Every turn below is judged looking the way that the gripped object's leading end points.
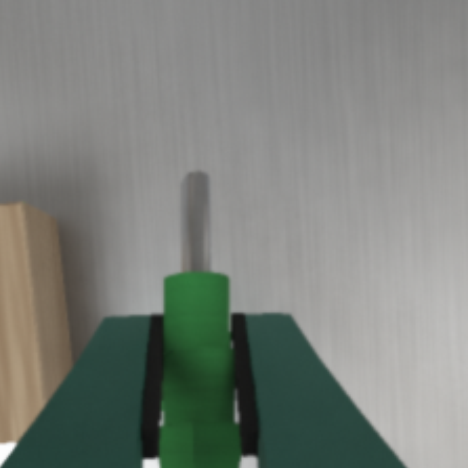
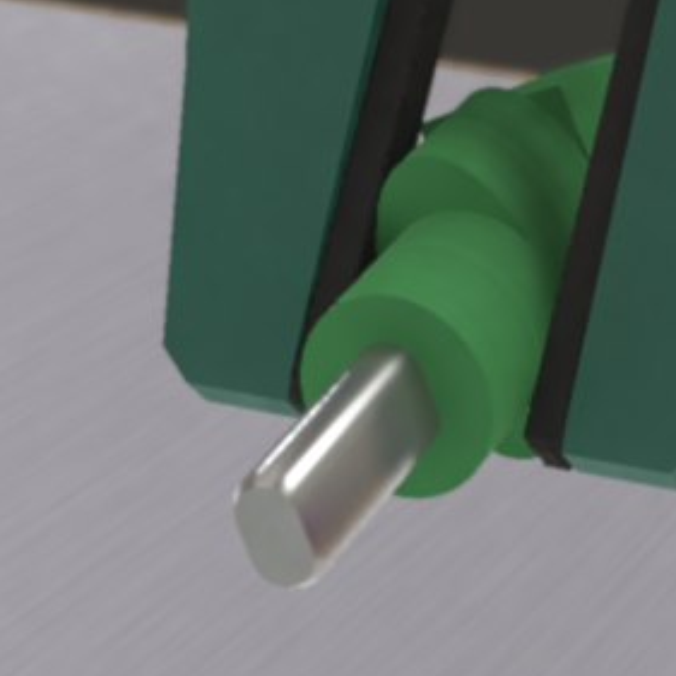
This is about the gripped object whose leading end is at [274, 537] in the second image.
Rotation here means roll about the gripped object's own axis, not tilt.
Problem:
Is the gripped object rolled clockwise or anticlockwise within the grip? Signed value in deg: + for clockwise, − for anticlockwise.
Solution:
25
